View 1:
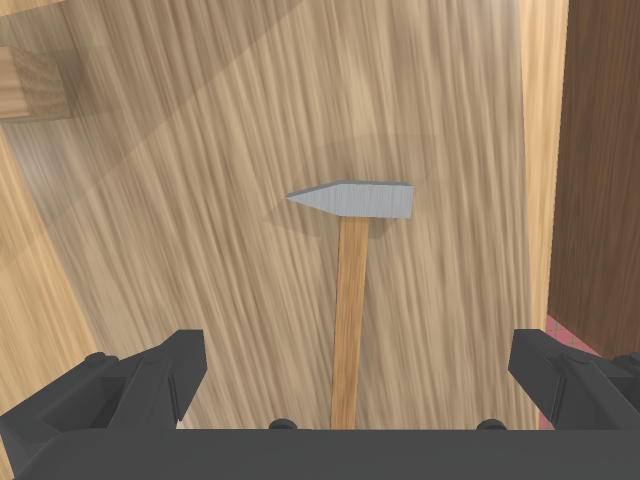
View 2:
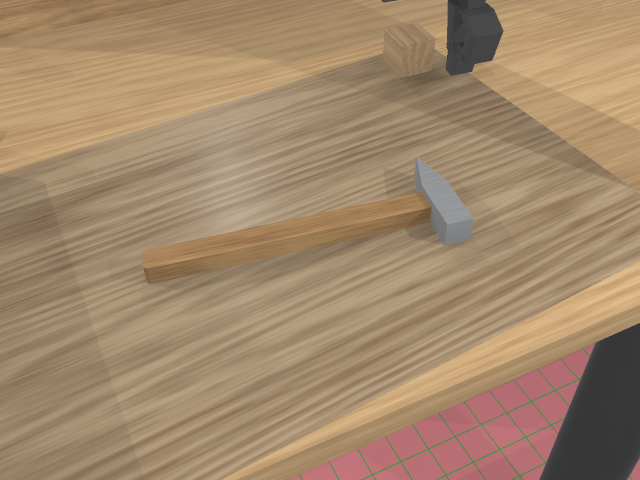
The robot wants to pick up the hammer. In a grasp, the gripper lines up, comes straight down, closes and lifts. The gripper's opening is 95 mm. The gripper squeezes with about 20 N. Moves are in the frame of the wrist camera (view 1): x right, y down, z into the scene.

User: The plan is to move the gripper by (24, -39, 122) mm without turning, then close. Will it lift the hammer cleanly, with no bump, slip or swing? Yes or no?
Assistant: No

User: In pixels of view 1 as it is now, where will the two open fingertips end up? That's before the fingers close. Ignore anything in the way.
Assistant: (301, 233) and (445, 232)

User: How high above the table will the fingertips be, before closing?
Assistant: 27 mm

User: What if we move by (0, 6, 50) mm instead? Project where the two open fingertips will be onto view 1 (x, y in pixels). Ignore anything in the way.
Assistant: (241, 329) and (449, 328)

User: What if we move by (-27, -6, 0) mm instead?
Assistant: (118, 329) and (422, 329)

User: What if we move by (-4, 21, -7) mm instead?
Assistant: (182, 428) and (509, 429)

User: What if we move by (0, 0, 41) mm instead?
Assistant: (236, 319) and (458, 319)

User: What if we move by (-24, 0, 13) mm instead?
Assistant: (149, 338) and (421, 337)

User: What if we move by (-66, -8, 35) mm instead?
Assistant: (74, 303) and (303, 303)

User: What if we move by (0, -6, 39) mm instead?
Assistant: (235, 307) and (460, 307)
